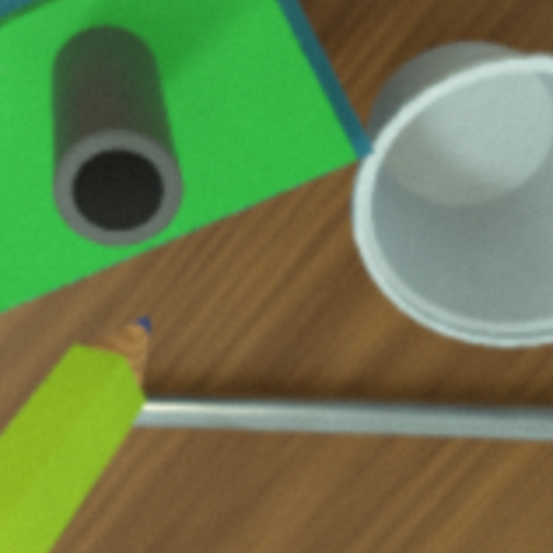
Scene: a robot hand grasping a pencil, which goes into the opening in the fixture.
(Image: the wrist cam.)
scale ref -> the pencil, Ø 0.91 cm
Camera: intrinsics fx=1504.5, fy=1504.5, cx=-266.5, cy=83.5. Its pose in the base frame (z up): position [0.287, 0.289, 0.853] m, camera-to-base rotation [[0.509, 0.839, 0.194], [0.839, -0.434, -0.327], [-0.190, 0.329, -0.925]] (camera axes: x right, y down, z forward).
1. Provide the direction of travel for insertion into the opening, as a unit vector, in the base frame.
[0.00, 0.00, -1.00]

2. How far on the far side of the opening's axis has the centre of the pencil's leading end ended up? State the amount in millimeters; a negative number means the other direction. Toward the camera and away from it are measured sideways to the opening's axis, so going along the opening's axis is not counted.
5

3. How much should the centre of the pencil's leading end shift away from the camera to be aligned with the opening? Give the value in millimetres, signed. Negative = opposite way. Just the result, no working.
-5

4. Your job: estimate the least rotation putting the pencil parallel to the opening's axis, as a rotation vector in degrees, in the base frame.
[-17, 11, 0]

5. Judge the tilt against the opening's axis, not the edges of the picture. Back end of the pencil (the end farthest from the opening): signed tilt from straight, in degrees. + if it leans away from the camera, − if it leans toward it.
-4.6°

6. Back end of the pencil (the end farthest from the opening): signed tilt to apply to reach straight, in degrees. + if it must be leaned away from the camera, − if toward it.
4.6°

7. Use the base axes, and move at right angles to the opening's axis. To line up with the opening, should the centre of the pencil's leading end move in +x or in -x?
-x

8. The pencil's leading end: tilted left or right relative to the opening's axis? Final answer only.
Right

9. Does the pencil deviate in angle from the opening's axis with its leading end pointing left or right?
Right

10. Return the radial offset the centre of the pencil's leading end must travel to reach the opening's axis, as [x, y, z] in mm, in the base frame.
[-5.3, 0.6, 0.0]
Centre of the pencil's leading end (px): (146, 320)
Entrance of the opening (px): (117, 190)
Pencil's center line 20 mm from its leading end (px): (78, 414)
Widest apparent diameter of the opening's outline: 92 px
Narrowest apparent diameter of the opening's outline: 82 px
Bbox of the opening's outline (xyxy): [71, 149, 164, 231]
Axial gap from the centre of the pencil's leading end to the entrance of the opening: 20 mm
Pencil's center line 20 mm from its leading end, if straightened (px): (161, 432)
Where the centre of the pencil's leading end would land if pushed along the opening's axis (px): (135, 232)
